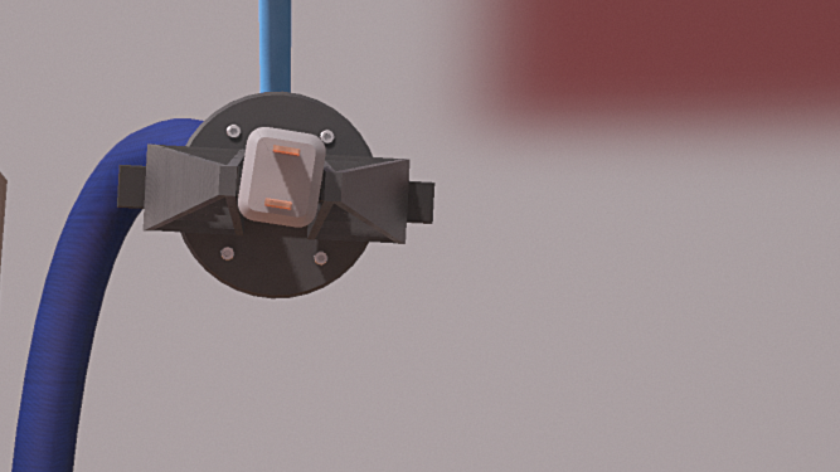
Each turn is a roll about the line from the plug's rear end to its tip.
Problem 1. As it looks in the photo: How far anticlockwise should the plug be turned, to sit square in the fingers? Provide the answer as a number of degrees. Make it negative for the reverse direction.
+6

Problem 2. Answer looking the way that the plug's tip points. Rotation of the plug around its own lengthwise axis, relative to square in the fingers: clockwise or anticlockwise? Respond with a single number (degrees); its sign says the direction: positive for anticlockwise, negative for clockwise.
+6

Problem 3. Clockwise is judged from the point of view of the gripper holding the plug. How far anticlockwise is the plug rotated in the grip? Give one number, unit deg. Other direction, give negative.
+6

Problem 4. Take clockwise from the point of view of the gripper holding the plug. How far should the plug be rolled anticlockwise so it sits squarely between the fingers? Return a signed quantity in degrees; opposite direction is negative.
-6
